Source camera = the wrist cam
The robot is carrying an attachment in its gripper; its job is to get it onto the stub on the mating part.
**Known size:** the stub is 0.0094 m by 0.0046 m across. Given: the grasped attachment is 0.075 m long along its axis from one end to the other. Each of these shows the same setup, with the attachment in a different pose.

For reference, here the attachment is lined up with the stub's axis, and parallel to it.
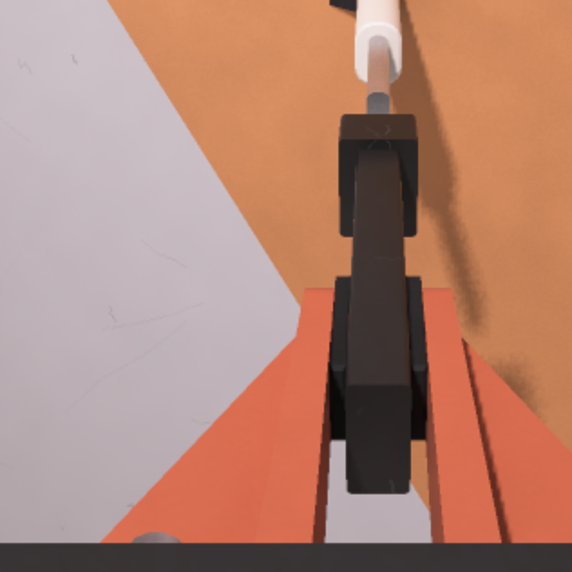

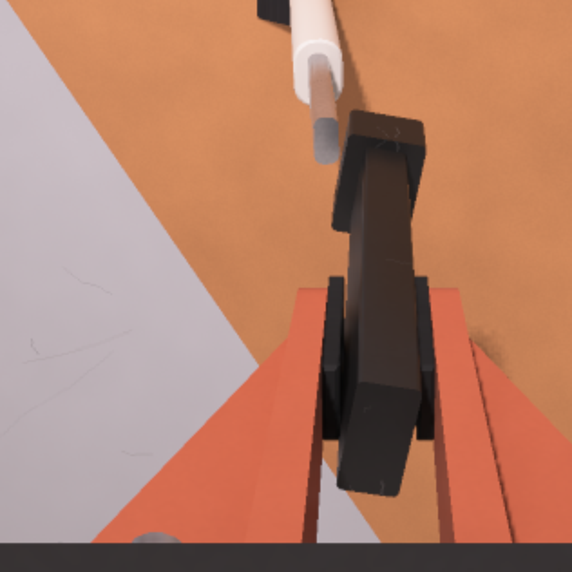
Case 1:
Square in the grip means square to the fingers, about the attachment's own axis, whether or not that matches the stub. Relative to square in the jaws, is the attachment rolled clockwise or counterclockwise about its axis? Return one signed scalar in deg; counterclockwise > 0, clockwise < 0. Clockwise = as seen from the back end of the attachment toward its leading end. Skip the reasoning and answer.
-10
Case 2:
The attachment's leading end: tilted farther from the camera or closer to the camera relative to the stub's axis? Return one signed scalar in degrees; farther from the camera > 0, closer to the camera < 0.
1
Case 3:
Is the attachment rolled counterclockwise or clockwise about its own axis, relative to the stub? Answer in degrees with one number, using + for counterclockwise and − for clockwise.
-10
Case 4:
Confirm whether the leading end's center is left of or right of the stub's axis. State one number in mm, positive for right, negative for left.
8.6
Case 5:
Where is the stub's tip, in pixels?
x=326, y=141
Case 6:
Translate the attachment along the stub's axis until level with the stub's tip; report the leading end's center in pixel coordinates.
x=372, y=135

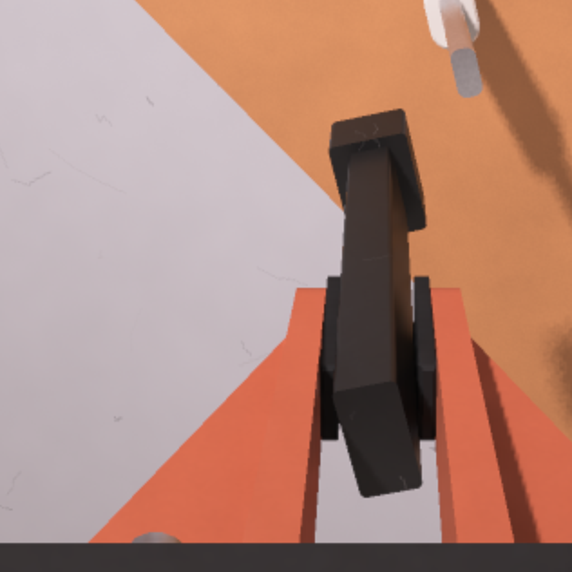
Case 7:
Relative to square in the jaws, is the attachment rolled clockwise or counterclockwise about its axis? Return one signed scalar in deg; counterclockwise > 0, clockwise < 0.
13
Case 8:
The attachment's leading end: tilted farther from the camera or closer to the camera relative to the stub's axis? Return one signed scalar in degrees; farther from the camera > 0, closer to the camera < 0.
0
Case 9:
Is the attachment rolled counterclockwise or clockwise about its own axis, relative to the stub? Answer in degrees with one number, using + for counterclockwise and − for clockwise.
-1
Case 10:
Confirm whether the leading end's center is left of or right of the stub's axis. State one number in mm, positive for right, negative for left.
-17.4
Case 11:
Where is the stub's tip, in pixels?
x=466, y=73
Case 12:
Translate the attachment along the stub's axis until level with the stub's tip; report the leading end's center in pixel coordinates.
x=378, y=138

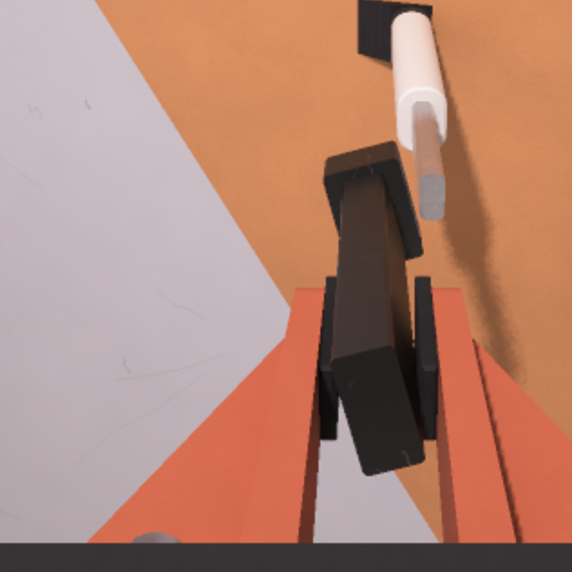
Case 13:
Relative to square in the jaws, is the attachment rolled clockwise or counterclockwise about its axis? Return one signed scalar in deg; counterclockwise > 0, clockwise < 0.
15
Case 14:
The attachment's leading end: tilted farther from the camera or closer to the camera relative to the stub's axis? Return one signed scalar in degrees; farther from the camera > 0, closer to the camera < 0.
8
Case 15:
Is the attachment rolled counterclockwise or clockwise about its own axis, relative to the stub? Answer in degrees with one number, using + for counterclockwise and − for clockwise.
15
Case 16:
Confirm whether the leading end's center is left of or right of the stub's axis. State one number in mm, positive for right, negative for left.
-10.6
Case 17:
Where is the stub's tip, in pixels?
x=432, y=197
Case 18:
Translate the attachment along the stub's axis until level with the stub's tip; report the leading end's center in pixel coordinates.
x=372, y=183

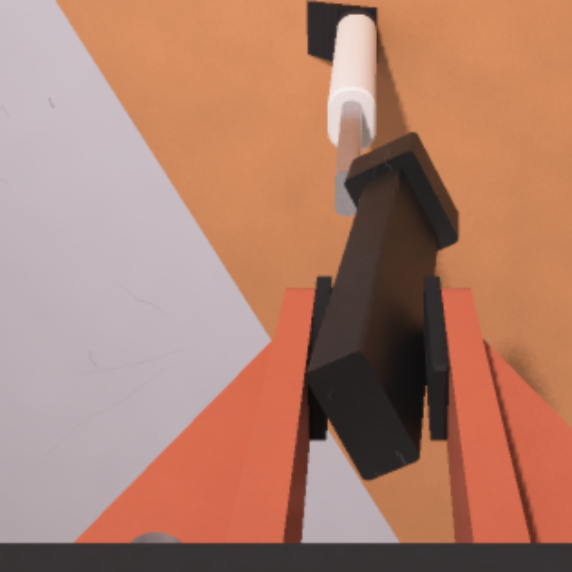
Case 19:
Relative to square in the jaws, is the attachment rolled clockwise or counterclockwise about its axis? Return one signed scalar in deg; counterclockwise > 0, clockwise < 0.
27
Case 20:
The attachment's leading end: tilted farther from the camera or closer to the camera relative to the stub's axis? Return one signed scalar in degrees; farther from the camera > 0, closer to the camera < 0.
6
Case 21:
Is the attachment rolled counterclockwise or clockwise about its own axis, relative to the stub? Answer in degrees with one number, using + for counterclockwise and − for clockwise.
28
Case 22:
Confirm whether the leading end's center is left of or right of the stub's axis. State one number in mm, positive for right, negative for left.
10.7
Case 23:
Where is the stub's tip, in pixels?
x=346, y=193
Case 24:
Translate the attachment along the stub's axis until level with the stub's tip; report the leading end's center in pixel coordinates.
x=404, y=160

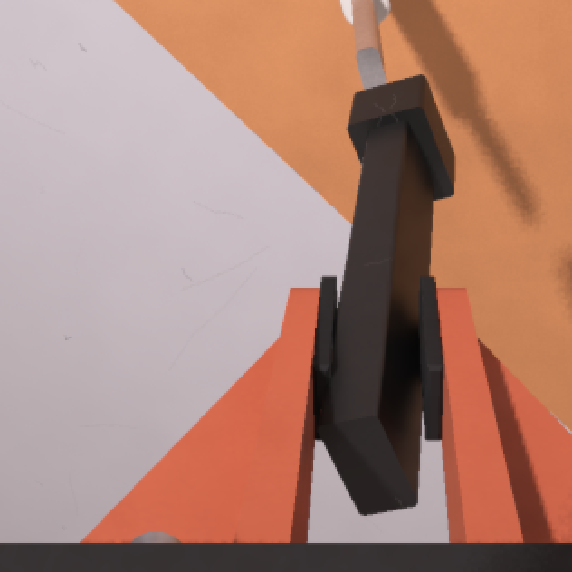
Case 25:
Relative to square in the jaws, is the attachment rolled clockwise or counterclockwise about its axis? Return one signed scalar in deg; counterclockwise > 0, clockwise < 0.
19
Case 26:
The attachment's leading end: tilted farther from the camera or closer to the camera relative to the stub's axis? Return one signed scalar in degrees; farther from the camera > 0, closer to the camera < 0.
0
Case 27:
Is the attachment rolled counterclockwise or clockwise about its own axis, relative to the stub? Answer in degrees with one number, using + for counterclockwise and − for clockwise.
6
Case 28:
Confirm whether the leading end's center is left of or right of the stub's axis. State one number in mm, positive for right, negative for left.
4.8
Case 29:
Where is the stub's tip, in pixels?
x=371, y=69
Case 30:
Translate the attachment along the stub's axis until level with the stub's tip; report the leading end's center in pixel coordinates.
x=395, y=65

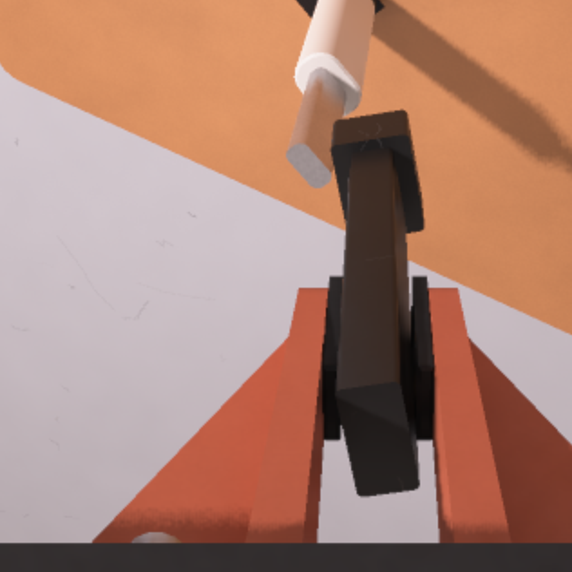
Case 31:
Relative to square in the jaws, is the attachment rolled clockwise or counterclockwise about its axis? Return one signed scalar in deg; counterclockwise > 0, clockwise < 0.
10
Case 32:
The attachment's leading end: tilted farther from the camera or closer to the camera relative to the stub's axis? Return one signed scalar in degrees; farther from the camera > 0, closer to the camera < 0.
3
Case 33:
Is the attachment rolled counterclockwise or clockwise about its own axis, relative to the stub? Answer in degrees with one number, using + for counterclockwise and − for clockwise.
-28
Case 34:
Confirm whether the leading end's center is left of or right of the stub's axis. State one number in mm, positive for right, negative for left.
11.9
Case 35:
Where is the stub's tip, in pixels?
x=308, y=166
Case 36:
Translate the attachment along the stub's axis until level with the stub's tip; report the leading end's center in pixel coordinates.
x=378, y=155

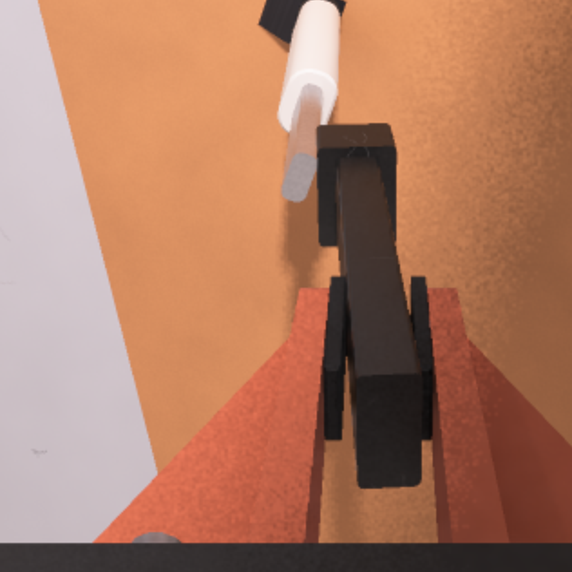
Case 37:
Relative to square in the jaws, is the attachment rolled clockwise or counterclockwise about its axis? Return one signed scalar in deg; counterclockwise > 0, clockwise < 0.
0
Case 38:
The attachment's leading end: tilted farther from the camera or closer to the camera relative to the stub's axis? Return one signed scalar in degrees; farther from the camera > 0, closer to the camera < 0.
2
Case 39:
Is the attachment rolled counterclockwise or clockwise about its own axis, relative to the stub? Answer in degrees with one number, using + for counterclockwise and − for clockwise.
20
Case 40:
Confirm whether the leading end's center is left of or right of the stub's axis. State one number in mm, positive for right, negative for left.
9.6
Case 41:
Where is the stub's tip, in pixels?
x=299, y=177
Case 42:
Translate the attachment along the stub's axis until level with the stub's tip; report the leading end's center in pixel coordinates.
x=353, y=169
